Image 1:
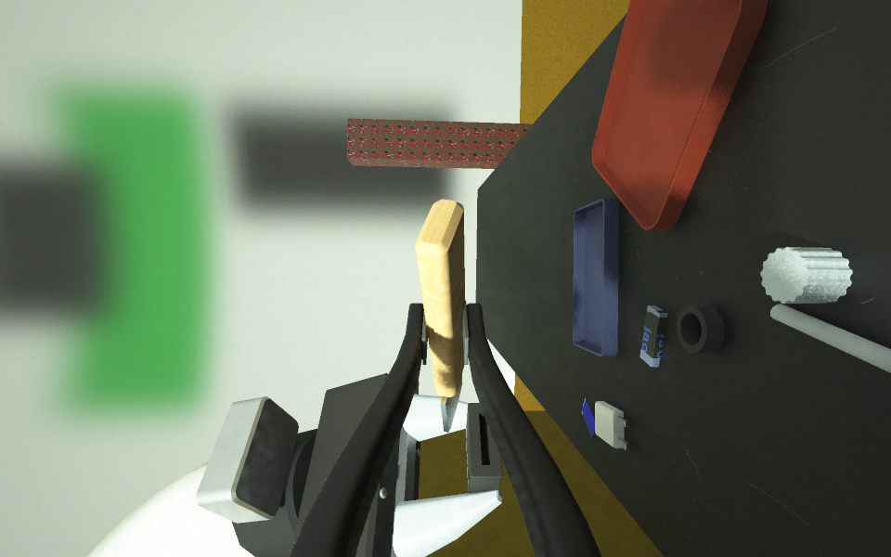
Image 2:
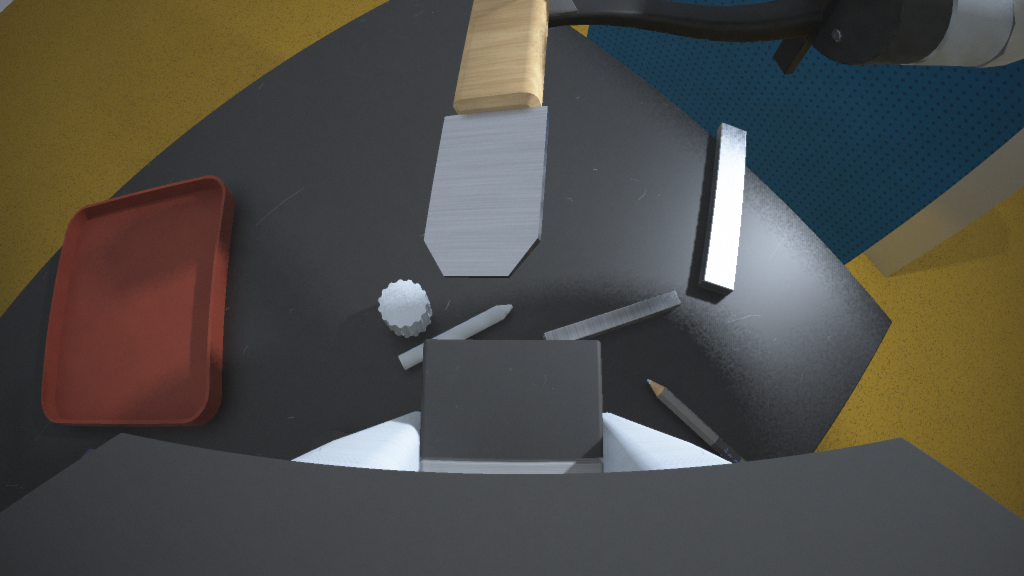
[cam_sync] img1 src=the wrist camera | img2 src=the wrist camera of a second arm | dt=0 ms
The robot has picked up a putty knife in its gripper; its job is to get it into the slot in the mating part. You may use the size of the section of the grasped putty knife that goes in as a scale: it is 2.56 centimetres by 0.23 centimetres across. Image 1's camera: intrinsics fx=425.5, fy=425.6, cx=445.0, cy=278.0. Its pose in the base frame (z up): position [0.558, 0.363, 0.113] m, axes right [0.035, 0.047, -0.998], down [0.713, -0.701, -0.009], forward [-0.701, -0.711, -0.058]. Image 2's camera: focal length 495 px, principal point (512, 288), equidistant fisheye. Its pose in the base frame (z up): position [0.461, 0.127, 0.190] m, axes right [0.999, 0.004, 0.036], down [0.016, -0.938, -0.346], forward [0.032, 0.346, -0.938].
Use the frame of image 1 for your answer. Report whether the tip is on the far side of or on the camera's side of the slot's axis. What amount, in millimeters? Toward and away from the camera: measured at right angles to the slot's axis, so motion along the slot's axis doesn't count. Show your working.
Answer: Image 1: tip at (453, 413), slot at (484, 437)
Image 2: tip at (476, 276), slot at (512, 346)
Let g be the gap along the axis, d the offset away from image 1's camera, and s the offset to the right in image 1
s ≈ -16.2 mm
In image 1 it looks 8.6 mm out along the axis: 0.41 g + 0.91 d + 0.08 s = 8.6
In image 2 it looks 14.2 mm out along the axis: 0.98 g - 0.02 d - 0.19 s = 14.2
Solving: g = 11.5 mm, d = 5.7 mm
Final answer: Far side, 5.7 mm
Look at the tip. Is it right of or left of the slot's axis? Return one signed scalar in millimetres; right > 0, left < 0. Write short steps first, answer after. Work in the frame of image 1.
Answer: Tip at (453, 413), slot at (484, 437)
Gap along the axis ≈ 11.5 mm
Pushed straight in, it lands at (453, 423)
Its miss has a component of 31.7 px left
Scale that way ≈ 1.96 px/mm
Offset = 31.7 / 1.96 = 16.2 mm
Final answer: -16.2
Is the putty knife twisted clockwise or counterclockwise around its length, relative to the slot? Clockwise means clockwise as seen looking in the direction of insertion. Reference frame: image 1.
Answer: Clockwise
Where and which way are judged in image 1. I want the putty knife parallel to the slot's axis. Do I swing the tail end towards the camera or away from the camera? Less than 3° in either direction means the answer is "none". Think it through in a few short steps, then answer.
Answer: Tip at (453, 413)
50 mm back along its center line: (450, 364)
If it were straight, that would be at (455, 355)
The difference has a component of 9.1 px towards the camera
At about 2.06 px/mm, that's 9.1 / 2.06 = 4.4 mm
Its tail end leans asin(4.4 / 50) = 5° that way, so its tip points away from the camera
Final answer: Away
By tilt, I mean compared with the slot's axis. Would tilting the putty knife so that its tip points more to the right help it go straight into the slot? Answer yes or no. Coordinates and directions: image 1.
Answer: no
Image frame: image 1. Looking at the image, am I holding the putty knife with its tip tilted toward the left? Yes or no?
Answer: No
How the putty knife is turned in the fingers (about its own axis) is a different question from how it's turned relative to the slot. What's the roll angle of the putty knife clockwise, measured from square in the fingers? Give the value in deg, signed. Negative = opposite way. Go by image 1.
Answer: +16
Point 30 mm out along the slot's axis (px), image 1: (488, 409)
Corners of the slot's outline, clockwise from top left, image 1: (478, 412), (486, 412), (490, 465), (481, 465)
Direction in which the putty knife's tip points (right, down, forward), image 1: [0.04, 0.64, 0.77]
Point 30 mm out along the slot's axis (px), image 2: (512, 226)
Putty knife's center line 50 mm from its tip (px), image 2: (500, 82)
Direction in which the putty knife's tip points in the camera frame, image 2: [-0.09, 0.96, -0.26]
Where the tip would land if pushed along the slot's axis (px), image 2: (474, 331)
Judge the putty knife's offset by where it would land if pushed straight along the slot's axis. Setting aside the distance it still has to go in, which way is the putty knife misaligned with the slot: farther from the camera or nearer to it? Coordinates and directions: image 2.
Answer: Nearer
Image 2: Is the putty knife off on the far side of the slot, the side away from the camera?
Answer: No
